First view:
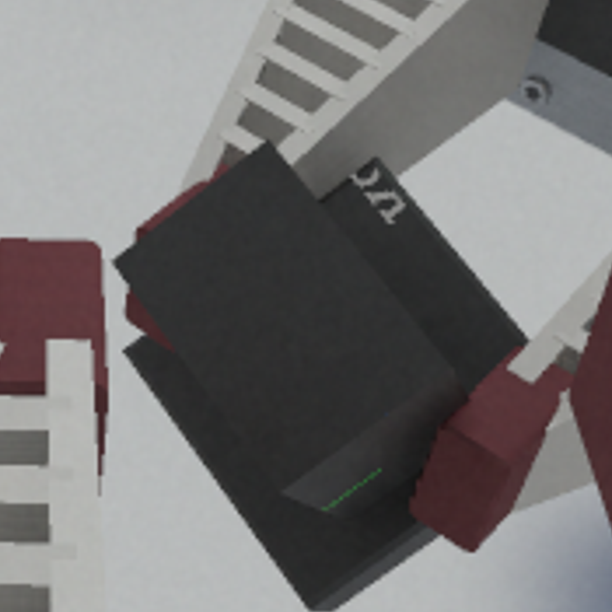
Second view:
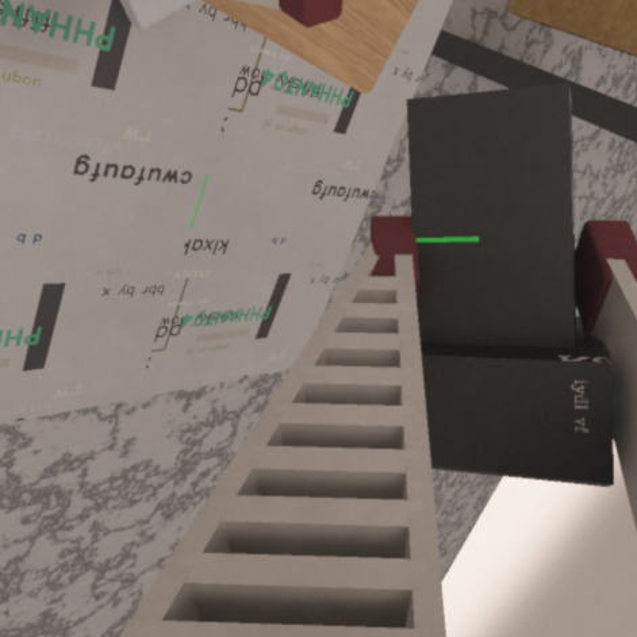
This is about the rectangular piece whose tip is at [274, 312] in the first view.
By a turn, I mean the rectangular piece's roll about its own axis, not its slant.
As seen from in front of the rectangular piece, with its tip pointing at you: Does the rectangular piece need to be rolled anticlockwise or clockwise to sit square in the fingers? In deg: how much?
Anticlockwise, 19°

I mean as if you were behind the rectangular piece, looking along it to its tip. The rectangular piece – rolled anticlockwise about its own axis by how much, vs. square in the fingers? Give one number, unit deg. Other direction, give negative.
19

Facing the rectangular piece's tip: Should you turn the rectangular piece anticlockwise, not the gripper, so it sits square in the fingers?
Yes
